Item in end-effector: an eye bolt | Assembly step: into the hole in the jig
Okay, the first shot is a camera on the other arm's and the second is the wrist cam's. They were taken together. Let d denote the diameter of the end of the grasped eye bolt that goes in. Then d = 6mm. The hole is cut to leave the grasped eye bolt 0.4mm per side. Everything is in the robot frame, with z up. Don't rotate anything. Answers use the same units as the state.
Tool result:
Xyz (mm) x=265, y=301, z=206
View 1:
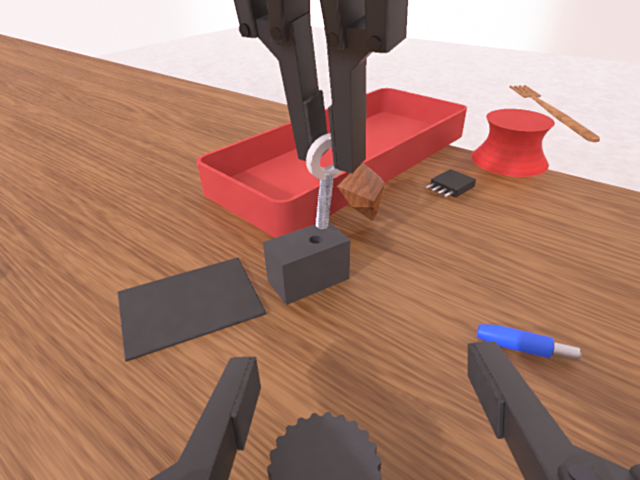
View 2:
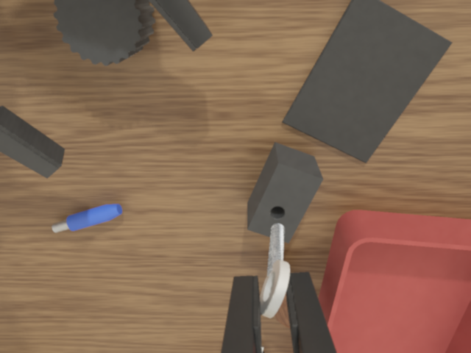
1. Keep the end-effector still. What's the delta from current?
x=0, y=0, z=0
